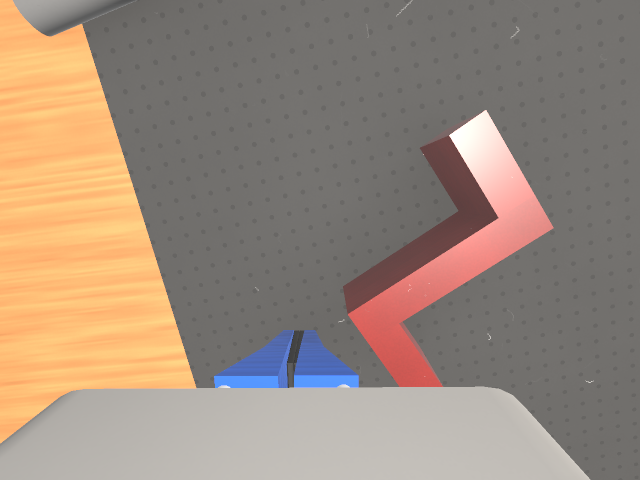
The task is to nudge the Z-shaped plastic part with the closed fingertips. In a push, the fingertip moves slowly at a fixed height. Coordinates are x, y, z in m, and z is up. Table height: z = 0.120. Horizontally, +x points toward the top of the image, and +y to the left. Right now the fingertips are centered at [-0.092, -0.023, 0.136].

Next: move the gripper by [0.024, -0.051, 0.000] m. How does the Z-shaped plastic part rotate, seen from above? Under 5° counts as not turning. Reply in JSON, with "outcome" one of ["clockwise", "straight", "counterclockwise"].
{"outcome": "counterclockwise"}
